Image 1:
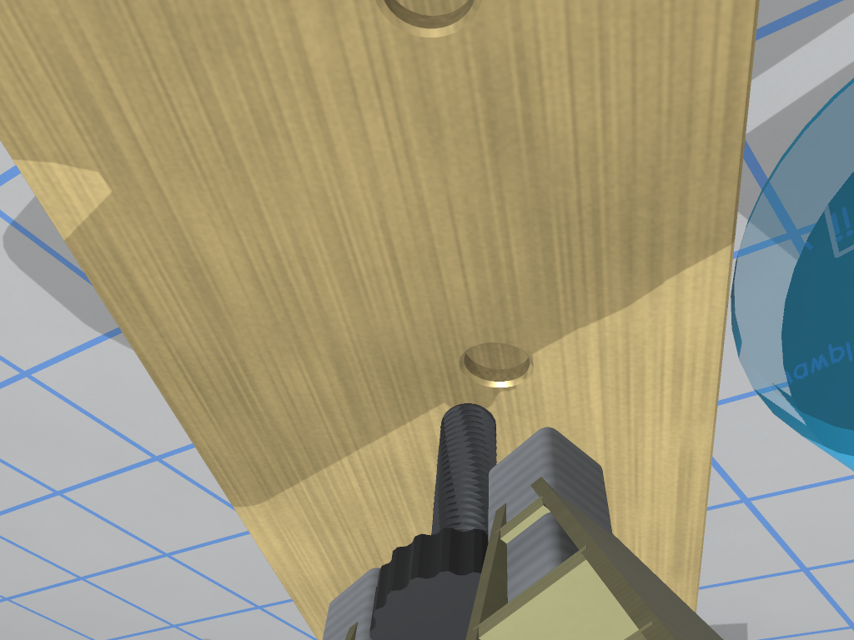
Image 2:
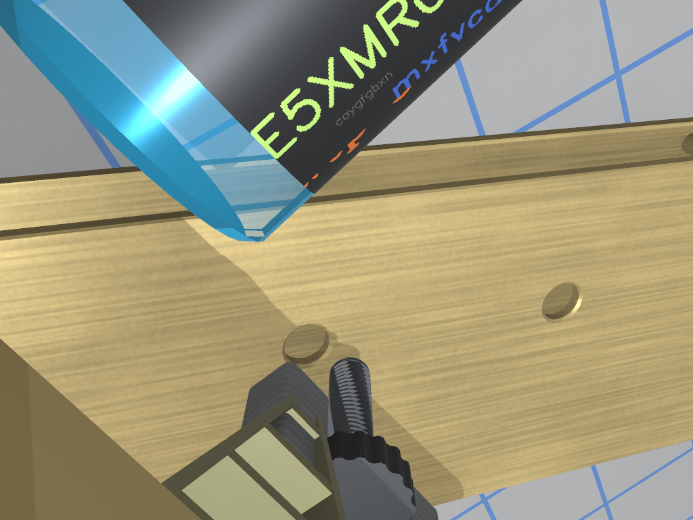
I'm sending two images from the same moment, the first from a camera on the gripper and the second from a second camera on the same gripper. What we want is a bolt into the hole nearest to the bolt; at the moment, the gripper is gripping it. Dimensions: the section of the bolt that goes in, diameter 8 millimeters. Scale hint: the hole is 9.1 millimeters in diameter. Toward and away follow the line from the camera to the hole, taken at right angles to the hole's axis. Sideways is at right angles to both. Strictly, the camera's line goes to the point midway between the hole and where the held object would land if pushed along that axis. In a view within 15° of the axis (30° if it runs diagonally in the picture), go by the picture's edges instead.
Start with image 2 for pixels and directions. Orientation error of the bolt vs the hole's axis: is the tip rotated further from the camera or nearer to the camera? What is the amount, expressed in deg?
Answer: Further, 14 deg
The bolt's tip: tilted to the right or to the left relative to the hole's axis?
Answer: Right
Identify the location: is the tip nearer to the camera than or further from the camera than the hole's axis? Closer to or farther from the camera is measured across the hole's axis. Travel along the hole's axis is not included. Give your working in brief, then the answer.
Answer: Image 2: tip at (349, 374), hole at (308, 346)
Image 1: tip at (468, 425), hole at (496, 365)
Let g be the gap along the axis, d the offset away from image 2's camera, and s the offset to the right in image 2
s ≈ 4.2 mm
In image 2 it looks 8.6 mm out along the axis: 0.62 g + 0.78 d - 0.02 s = 8.6
In image 1 it looks -3.3 mm across the axis (right is positive): -0.82 d + 0.58 s = -3.3
Solving: g = 5.2 mm, d = 7.0 mm
So: Further
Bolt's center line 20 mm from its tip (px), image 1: (464, 520)
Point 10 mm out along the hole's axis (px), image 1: (492, 426)
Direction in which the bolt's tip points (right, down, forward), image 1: [0.06, -0.49, 0.87]
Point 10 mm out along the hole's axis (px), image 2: (324, 376)
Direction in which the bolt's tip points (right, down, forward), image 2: [0.00, -0.38, 0.92]
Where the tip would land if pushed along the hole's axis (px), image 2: (340, 359)
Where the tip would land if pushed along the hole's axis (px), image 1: (471, 395)
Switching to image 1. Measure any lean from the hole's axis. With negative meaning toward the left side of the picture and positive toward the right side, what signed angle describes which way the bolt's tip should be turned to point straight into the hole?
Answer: +2°
